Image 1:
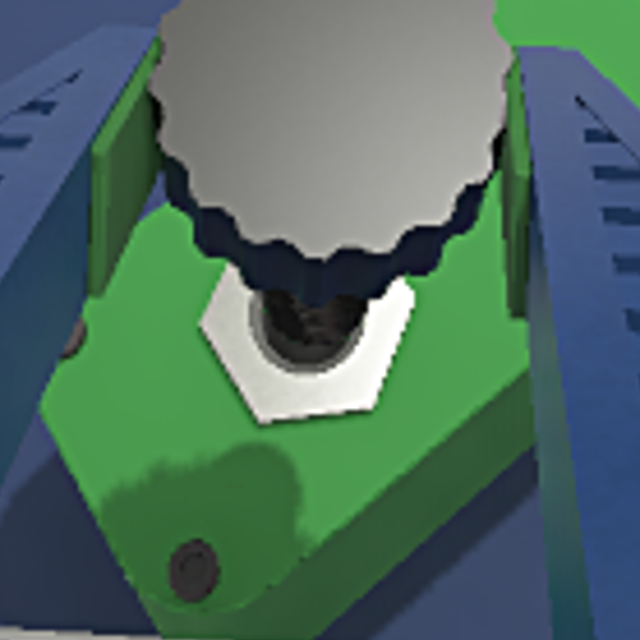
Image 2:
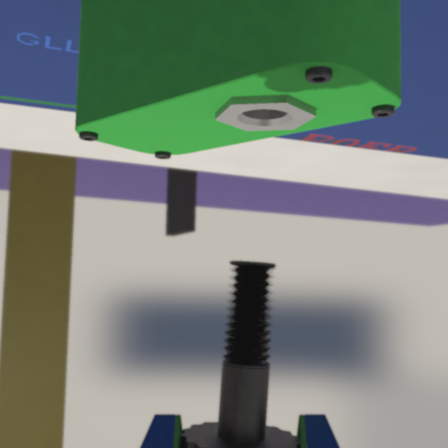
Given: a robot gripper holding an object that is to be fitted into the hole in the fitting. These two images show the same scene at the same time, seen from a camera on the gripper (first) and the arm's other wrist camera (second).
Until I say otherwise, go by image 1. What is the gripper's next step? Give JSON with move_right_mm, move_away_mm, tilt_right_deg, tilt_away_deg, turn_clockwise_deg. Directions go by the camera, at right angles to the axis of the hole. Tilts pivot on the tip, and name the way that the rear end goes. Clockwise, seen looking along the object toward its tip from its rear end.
{"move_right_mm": -0.9, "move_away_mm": 8.4, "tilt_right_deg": -3, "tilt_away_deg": 0, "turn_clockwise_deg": 0}
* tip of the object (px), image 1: (315, 289)
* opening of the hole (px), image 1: (308, 310)
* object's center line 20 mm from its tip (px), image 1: (322, 203)
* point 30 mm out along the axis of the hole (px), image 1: (299, 205)
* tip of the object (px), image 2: (252, 262)
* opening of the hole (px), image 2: (264, 118)
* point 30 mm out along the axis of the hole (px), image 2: (262, 250)
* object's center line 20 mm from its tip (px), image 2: (246, 360)
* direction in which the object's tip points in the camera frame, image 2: [0.07, -0.99, 0.09]
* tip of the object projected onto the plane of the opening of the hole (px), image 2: (255, 106)
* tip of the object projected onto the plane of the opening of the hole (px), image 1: (323, 395)

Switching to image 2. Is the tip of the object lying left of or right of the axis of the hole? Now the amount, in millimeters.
2.1 mm left

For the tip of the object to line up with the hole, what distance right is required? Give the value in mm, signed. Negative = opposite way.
2.1
